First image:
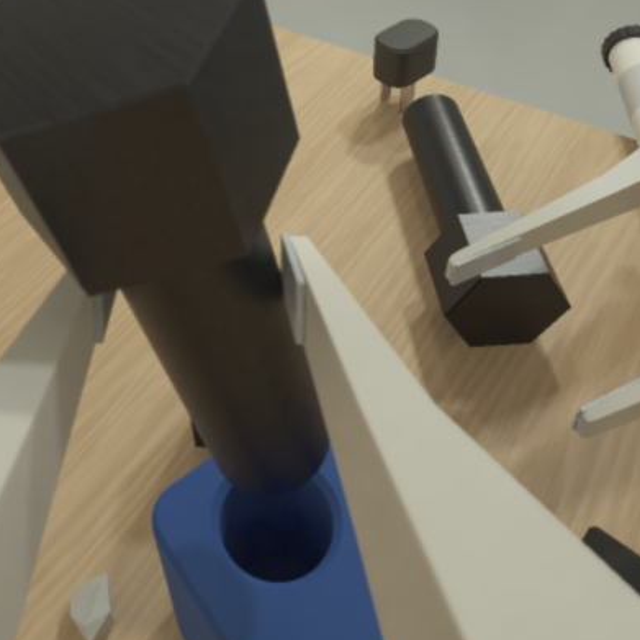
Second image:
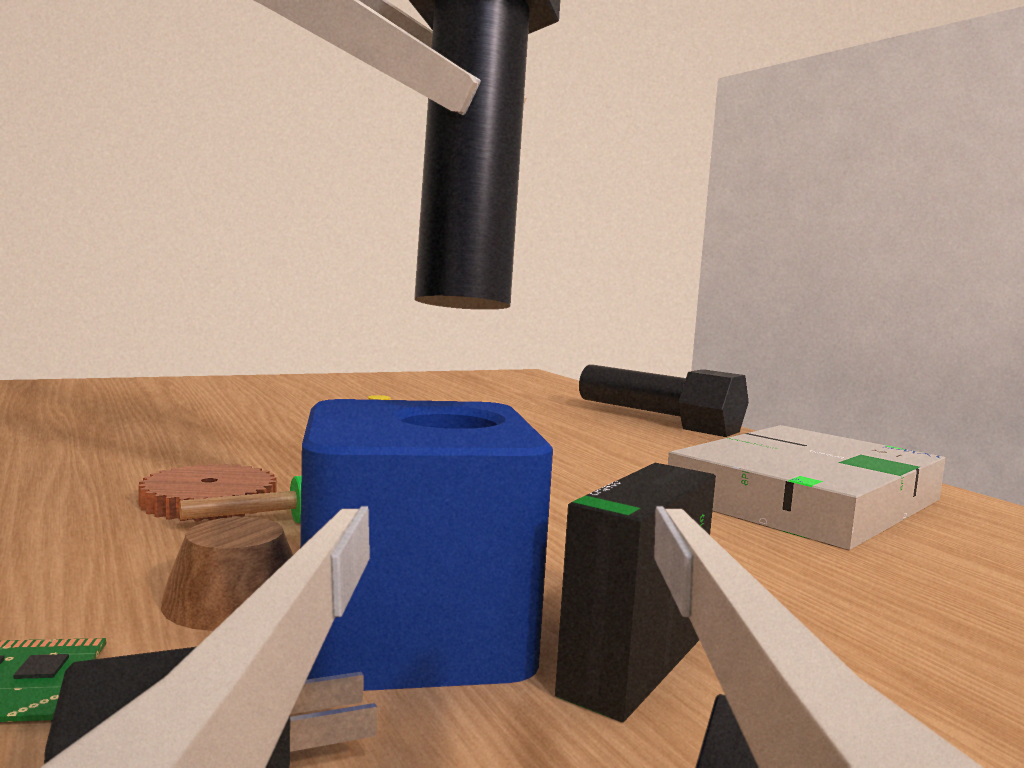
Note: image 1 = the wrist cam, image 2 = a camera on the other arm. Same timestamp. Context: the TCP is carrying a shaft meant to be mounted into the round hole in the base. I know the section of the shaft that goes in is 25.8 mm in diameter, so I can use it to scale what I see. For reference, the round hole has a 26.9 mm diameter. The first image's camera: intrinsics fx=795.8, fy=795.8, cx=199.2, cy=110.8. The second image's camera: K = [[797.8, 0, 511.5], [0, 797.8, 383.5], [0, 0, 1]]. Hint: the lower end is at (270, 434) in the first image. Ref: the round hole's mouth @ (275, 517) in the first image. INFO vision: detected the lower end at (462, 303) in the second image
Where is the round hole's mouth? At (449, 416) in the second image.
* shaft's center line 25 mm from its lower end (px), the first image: (243, 372)
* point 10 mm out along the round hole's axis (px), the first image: (274, 496)
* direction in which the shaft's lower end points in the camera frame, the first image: [0.26, 0.73, 0.63]
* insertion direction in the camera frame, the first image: [0.09, 0.79, 0.60]
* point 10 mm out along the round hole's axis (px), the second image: (451, 380)
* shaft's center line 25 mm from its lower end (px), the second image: (468, 210)
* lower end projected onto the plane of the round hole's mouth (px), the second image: (457, 417)
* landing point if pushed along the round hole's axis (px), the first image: (275, 507)
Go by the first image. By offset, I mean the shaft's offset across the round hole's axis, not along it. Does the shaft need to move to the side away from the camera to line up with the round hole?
No
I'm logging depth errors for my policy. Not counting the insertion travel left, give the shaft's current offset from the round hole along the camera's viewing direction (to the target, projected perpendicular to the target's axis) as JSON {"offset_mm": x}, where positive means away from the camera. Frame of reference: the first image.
{"offset_mm": 2}
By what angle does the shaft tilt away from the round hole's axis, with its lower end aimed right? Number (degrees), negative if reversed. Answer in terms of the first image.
10
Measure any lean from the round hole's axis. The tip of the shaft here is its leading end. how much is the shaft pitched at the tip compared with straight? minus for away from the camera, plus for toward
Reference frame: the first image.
-4°
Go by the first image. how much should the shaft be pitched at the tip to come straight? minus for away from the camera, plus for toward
+4°
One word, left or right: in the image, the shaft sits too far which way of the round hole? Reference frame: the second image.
right
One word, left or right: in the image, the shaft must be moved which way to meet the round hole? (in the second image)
left
